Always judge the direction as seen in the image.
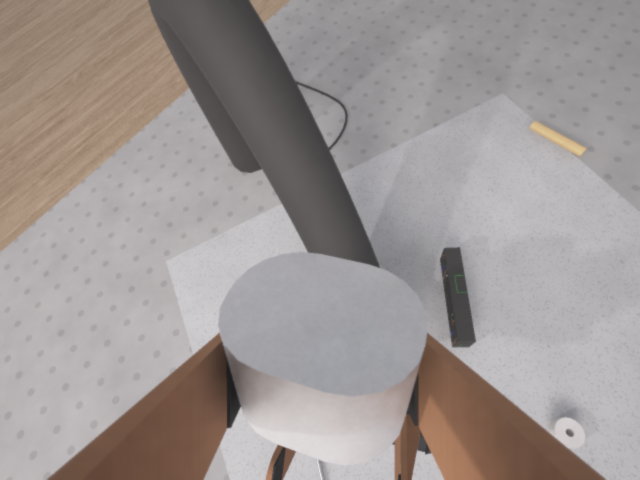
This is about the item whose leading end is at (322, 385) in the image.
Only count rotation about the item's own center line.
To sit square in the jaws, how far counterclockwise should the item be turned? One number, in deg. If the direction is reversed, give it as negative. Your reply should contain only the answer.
+19
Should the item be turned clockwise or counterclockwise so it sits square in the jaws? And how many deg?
19° counterclockwise
